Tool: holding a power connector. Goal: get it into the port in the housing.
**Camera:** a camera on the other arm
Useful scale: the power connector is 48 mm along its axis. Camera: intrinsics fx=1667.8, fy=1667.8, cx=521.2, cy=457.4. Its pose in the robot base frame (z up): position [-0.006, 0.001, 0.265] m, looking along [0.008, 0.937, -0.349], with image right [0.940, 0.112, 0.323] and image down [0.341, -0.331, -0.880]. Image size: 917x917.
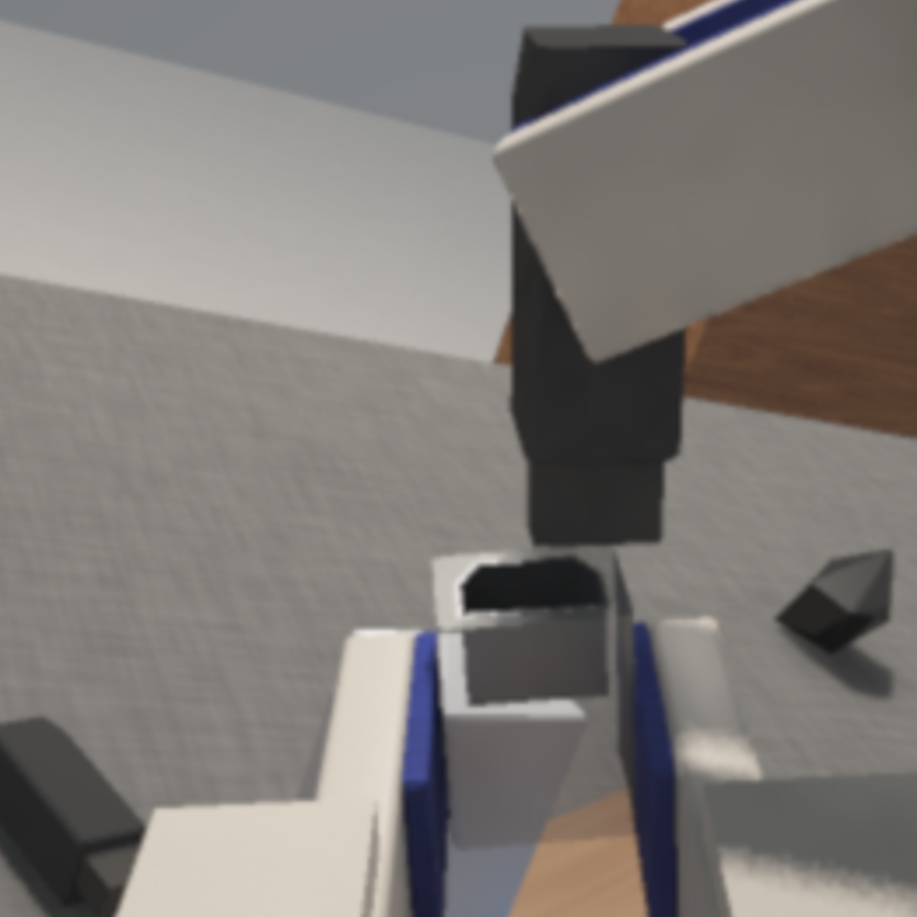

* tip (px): [590, 526]
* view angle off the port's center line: 63°
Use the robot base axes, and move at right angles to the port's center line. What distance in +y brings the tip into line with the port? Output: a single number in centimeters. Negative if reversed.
-1.18
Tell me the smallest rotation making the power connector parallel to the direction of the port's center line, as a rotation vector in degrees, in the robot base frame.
[1, -3, 0]
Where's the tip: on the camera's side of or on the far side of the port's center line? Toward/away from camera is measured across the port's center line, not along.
far side
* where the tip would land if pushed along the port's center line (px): [590, 531]
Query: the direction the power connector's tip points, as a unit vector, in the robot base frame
[0.31, 0.04, -0.95]
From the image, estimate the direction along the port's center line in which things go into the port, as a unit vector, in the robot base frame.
[0.36, 0.07, -0.93]
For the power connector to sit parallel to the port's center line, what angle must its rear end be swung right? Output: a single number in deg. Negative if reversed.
-3
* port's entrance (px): [529, 584]
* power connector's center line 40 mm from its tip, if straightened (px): [579, 129]
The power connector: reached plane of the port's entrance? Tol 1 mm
yes
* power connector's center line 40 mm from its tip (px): [600, 127]
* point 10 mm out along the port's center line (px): [525, 488]
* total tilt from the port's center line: 3°
